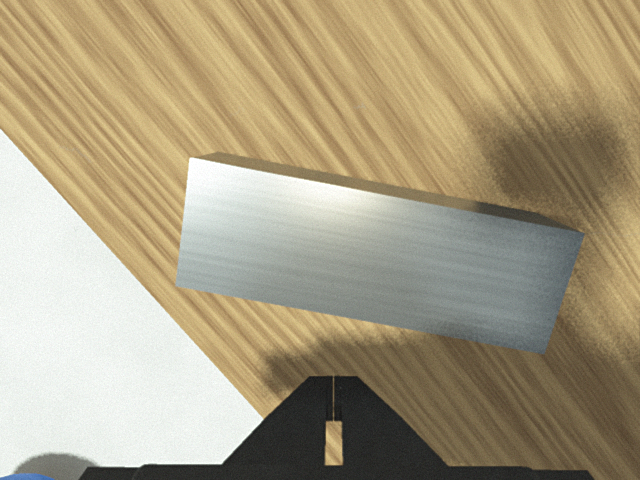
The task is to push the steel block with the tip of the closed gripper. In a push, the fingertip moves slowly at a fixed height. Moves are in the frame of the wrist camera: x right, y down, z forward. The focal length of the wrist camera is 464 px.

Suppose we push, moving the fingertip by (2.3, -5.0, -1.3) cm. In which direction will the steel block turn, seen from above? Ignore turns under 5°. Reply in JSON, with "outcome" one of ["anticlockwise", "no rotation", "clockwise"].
{"outcome": "anticlockwise"}

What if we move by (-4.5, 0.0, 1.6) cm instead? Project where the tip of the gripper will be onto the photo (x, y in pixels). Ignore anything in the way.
(199, 368)

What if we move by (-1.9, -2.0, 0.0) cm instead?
(269, 315)
